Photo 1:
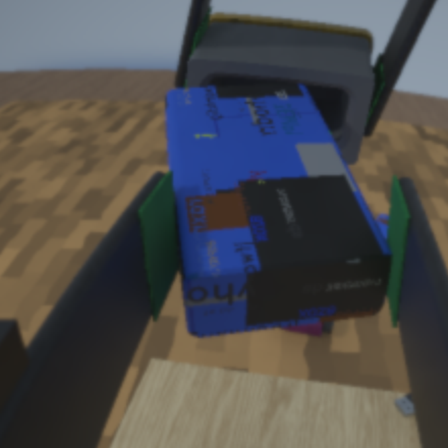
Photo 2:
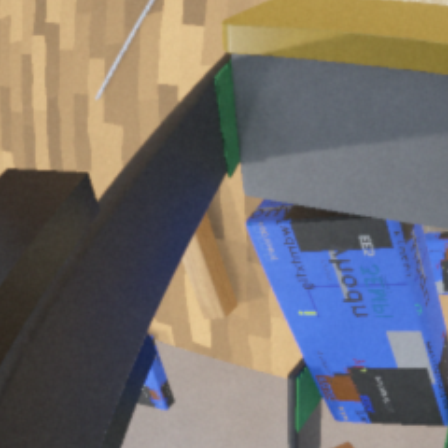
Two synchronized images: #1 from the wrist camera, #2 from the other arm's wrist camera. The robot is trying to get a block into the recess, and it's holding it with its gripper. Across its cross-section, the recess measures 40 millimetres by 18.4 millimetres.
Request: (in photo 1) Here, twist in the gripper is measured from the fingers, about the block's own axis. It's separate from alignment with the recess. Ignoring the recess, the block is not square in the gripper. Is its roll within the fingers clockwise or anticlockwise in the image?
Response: Clockwise
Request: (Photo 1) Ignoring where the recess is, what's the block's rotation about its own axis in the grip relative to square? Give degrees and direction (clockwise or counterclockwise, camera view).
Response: 5° clockwise
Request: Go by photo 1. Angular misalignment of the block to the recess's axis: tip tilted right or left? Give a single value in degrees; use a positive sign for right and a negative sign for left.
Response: -15
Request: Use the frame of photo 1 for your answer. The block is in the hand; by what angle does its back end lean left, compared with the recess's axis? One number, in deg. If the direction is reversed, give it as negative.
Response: -15
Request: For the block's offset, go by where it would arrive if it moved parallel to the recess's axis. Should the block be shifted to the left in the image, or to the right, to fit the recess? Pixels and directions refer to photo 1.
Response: It should be shifted to the right.
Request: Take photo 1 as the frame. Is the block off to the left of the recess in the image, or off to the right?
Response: It's off to the left.
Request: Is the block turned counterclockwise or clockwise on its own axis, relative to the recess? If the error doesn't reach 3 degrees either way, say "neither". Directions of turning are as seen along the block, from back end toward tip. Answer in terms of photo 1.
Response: neither
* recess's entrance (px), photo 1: (275,112)
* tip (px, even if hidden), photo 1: (236,111)
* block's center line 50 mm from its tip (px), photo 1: (269,224)
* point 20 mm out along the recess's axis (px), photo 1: (269,149)
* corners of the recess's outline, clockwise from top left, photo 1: (206,77), (351,93), (341,148), (205,134)
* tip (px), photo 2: (326,200)
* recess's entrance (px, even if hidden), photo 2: (374,178)
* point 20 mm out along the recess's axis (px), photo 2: (372,250)
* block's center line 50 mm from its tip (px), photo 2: (379,356)
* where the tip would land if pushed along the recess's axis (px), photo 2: (325,176)
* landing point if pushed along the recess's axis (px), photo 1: (239,101)
